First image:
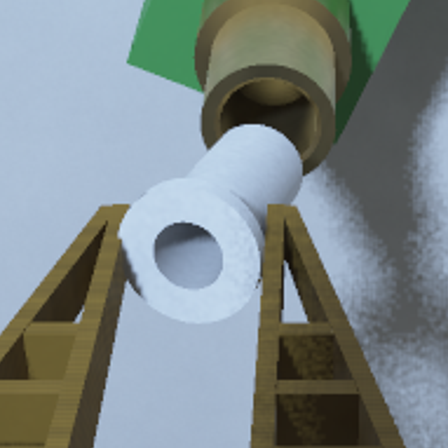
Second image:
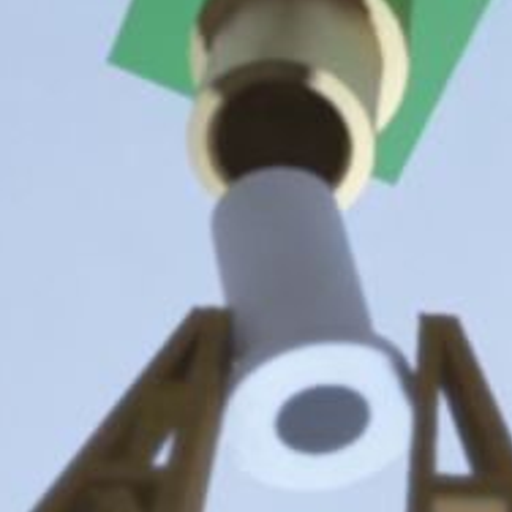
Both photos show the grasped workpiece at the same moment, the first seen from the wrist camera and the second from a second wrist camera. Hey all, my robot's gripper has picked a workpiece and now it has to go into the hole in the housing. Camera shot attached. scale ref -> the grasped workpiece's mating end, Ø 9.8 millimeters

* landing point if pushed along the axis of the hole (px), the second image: (289, 155)
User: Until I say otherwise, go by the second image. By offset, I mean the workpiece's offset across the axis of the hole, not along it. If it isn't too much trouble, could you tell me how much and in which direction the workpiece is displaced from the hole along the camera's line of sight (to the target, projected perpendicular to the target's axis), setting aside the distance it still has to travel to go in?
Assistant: 1 mm away from the camera
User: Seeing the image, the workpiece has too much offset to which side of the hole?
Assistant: The right
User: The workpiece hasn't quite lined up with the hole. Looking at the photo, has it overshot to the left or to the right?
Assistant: It has overshot to the right.
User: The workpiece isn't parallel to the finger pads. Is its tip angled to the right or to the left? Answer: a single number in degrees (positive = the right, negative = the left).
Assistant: -13.6
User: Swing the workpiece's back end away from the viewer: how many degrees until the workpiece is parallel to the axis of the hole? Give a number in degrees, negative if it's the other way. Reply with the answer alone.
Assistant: -5.7
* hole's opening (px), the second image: (279, 146)
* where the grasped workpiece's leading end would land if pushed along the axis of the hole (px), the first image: (261, 119)
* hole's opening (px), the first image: (268, 126)
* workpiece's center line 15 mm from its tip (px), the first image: (211, 226)
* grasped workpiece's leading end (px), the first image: (257, 169)
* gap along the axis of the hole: 11 mm
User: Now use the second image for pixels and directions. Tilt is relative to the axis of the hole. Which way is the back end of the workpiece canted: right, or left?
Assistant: It's canted right.
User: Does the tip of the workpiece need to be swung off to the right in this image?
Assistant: Yes.
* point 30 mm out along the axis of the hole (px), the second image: (234, 349)
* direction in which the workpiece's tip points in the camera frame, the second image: [-0.23, -0.66, 0.71]
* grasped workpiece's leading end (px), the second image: (275, 221)
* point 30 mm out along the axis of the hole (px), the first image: (257, 281)
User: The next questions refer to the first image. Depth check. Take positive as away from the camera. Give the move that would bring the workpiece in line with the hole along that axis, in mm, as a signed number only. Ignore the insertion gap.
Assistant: +1
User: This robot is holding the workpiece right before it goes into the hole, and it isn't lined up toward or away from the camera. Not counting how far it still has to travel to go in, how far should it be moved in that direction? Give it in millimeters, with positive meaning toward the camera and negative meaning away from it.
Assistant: -1 mm
